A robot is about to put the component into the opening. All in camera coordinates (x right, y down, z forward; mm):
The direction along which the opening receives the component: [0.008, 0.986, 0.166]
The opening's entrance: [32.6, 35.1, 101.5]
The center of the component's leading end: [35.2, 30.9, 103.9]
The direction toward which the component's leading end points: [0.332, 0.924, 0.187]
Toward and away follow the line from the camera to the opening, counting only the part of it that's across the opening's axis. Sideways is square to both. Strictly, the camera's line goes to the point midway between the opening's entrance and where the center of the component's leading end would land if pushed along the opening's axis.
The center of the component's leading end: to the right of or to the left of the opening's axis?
right
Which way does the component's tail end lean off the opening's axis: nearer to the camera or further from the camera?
nearer
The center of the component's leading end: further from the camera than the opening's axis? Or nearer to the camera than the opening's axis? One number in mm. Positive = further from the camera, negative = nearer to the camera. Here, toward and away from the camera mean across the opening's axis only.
3.8
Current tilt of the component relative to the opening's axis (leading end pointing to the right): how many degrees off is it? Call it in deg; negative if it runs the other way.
17
